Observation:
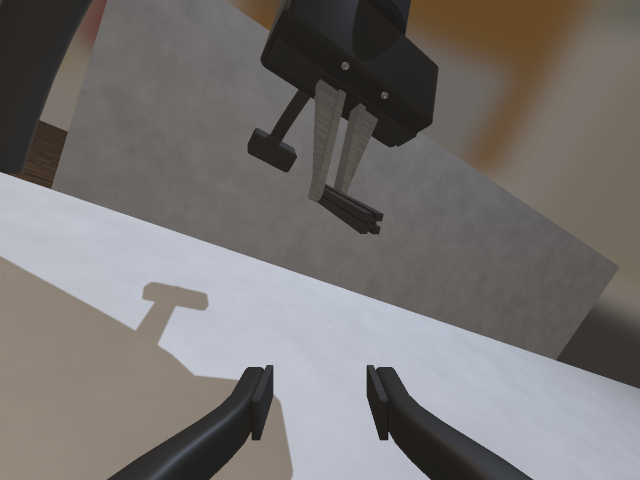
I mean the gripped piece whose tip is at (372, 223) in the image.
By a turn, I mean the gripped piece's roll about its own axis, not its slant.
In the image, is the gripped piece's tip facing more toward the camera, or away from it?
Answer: toward
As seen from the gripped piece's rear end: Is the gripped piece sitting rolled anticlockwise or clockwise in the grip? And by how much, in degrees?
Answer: clockwise, 19°
